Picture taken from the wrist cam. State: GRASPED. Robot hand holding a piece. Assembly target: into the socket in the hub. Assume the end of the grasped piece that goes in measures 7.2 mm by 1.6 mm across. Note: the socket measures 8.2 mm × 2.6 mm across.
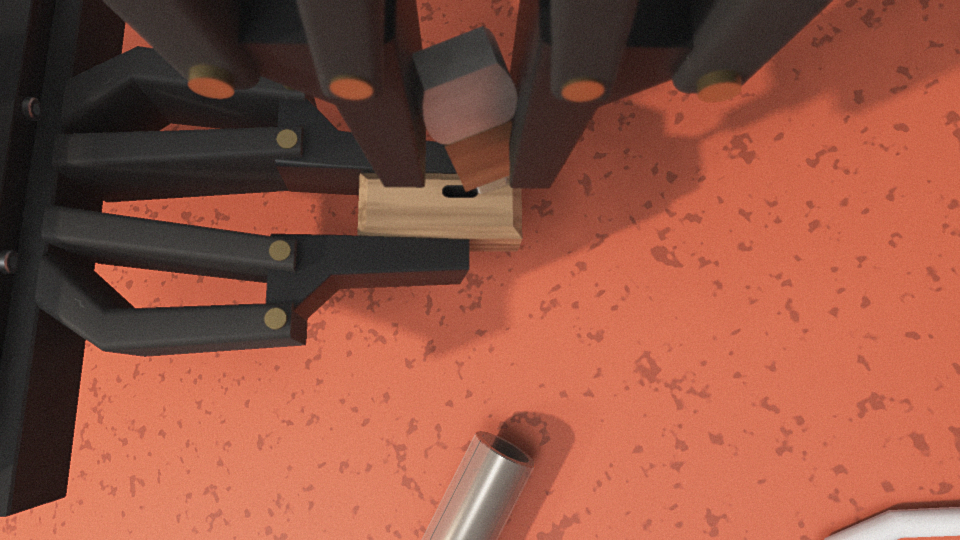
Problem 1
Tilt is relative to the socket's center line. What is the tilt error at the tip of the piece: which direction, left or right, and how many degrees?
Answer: Right, 7°
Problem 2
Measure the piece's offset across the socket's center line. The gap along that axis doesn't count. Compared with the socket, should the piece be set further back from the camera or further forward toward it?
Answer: Further forward
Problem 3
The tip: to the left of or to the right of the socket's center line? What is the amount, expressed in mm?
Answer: 7.6 mm right
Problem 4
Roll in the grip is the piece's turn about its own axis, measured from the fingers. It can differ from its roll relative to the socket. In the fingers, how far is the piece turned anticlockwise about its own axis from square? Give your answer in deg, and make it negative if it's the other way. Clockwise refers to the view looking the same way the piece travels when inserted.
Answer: +20
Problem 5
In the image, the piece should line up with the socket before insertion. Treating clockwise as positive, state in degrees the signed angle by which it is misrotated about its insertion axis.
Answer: -19°
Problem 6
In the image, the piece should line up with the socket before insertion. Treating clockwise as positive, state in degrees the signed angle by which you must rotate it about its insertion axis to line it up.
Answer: +19°
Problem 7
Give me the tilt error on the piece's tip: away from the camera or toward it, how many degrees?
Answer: Away from the camera, 3°
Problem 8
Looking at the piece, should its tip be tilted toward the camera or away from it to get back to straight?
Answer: toward
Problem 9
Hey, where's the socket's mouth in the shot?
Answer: [460, 191]
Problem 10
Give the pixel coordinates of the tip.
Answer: [492, 186]
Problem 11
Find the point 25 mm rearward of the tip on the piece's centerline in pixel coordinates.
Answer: [481, 150]
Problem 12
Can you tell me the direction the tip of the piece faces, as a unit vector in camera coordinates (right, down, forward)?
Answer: [0.11, 0.15, 0.98]
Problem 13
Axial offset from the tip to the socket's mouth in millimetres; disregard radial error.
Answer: 0.6 mm
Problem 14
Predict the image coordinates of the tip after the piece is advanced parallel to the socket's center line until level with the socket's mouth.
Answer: [492, 187]
